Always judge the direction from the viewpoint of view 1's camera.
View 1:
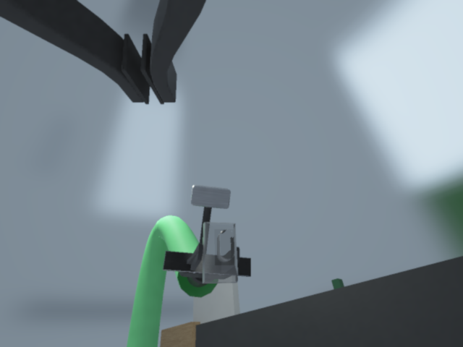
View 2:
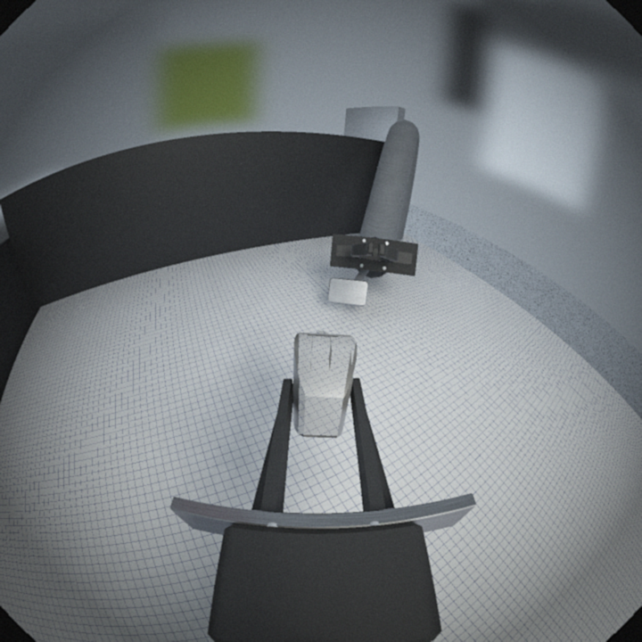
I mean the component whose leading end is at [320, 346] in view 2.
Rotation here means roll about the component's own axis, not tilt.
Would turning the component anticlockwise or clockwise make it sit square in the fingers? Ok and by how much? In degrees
clockwise, 4.5°
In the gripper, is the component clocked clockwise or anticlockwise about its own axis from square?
anticlockwise
